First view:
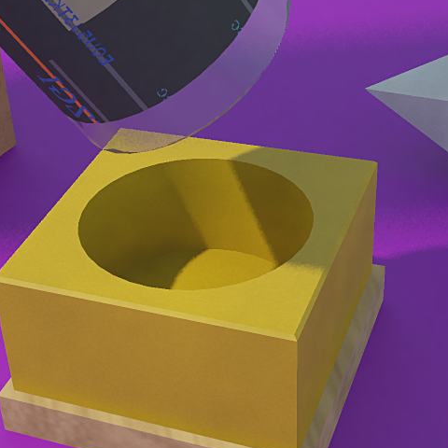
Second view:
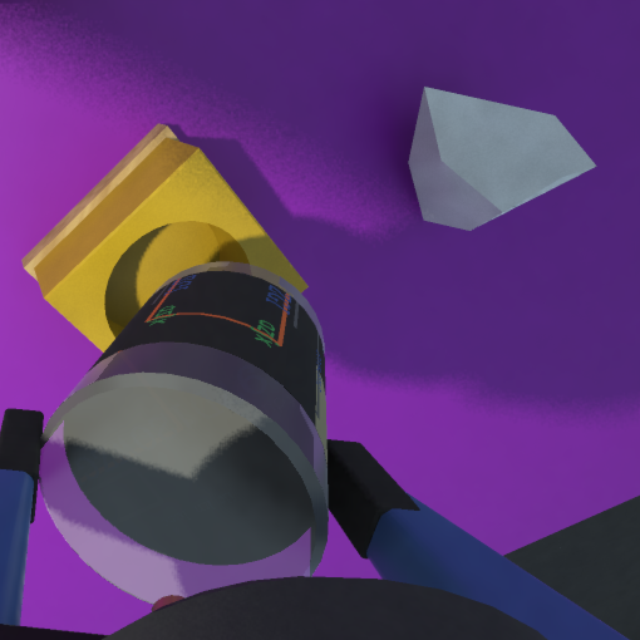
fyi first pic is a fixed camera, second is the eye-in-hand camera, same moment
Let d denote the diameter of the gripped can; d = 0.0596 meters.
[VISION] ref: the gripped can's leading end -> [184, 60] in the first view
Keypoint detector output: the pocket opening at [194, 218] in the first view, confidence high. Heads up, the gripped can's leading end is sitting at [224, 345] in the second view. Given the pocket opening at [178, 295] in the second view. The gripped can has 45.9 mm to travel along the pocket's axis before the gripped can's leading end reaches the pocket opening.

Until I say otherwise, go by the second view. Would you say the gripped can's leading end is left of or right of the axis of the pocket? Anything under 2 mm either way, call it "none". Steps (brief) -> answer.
Leading end at [224, 345], pocket at [178, 295]
Gap along the axis ≈ 45.9 mm
Pushed straight in, it lands at [178, 296]
Its miss has a component of 0.0 px left
Scale that way ≈ 2.33 px/mm
Offset = 0.0 / 2.33 = 0.0 mm
Answer: none

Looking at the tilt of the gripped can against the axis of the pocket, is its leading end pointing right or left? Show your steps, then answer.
Leading end at [224, 345]
50 mm back along its center line: [197, 418]
If it were straight, that would be at [306, 433]
The difference has a component of 96.9 px left
At about 3.69 px/mm, that's 96.9 / 3.69 = 26.3 mm
Its tail end leans asin(26.3 / 50) = 32° that way, so its leading end points right
Answer: right

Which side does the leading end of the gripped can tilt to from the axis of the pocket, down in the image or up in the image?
down

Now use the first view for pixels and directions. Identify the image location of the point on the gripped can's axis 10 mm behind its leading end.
[161, 32]

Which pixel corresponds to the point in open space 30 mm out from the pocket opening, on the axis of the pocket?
[188, 118]

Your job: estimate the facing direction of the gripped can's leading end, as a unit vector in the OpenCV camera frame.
[0.57, 0.55, 0.61]

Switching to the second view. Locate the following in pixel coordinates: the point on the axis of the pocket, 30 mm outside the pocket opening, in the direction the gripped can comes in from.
[206, 325]

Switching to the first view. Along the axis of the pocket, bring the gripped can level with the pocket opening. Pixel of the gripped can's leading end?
[194, 218]

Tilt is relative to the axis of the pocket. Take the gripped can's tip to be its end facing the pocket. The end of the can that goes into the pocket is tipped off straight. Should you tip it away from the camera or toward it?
toward

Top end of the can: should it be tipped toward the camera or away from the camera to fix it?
away
